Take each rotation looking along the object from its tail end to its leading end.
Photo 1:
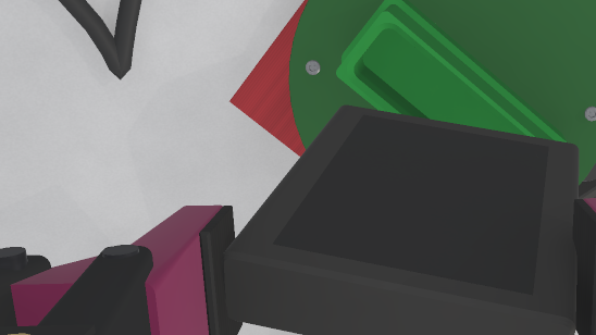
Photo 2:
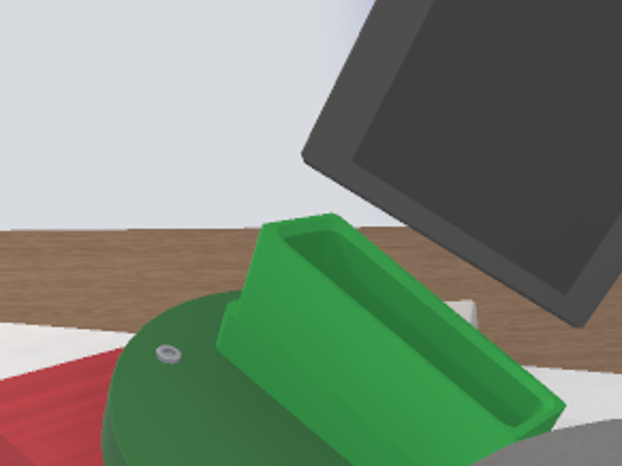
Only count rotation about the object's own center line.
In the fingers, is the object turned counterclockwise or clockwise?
Clockwise
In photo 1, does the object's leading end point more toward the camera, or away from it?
Away
